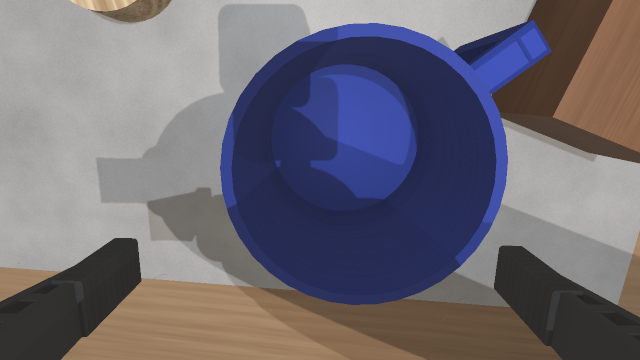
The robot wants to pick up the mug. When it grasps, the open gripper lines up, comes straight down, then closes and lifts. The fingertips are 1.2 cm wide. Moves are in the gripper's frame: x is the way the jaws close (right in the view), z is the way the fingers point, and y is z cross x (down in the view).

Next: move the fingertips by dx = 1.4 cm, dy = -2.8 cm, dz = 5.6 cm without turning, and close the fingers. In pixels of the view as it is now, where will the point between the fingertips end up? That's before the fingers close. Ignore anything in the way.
(351, 146)

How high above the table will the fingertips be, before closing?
4.8 cm

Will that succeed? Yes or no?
Yes

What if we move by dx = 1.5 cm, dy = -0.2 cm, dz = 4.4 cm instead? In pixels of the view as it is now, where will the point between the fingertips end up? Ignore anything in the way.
(355, 214)

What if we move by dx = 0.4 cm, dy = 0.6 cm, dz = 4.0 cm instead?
(328, 234)
